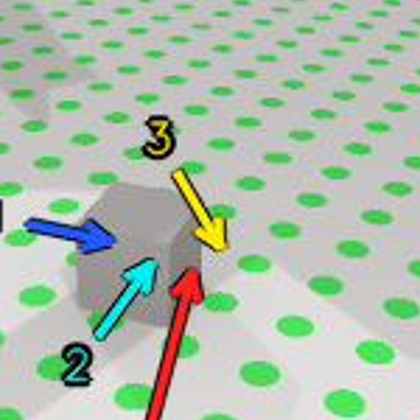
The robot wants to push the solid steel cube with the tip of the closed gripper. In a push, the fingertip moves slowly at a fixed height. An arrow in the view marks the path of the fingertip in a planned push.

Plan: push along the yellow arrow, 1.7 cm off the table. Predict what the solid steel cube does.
It slides, and turns clockwise by about 35° (seen from above).
